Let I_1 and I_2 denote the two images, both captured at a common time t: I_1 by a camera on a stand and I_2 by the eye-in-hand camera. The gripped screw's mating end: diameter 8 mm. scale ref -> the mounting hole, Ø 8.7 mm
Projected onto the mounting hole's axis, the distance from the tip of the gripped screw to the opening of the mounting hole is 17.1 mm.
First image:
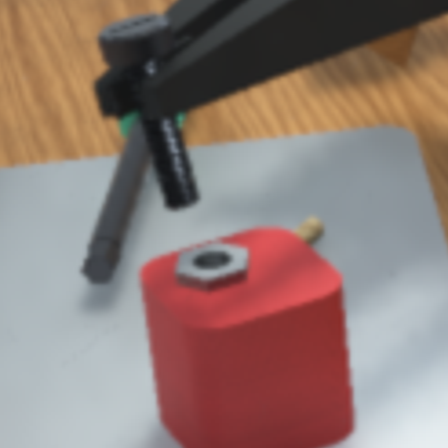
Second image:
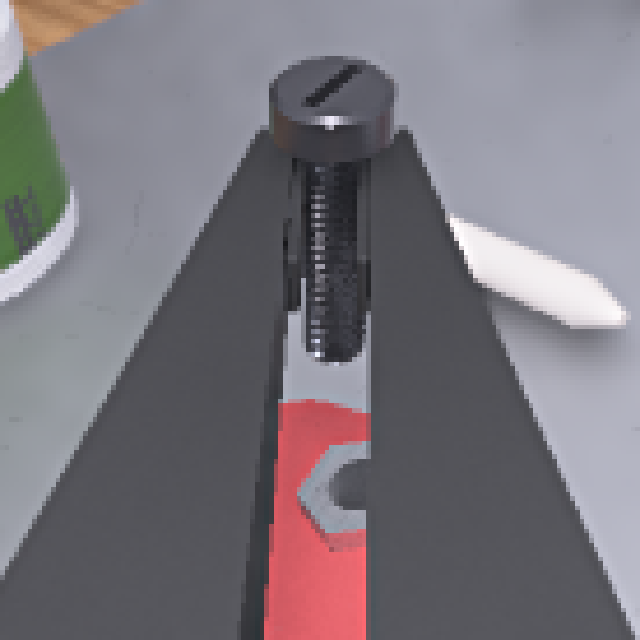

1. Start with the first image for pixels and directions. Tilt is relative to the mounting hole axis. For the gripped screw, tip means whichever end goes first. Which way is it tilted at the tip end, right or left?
right

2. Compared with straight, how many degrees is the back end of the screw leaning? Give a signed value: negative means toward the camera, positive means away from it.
+7°

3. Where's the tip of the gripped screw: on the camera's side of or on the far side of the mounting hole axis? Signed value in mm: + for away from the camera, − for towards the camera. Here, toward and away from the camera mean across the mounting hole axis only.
-6

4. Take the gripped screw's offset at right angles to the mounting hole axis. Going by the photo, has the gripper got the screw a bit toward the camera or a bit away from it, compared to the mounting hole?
A bit toward the camera, 6 mm.

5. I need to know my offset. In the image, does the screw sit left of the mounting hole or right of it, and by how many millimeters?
Left of it, 5 mm

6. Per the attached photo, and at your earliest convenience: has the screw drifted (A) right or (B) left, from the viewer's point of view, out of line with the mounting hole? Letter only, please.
B
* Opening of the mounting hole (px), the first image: [212, 260]
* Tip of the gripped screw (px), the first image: [182, 203]
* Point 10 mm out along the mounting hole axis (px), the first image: [207, 218]
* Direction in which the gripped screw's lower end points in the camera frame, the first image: [0.21, 0.91, 0.35]
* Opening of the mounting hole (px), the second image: [360, 484]
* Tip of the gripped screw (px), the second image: [335, 345]
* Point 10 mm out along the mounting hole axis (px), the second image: [346, 427]
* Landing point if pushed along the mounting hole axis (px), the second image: [358, 441]
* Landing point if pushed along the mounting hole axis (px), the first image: [192, 275]
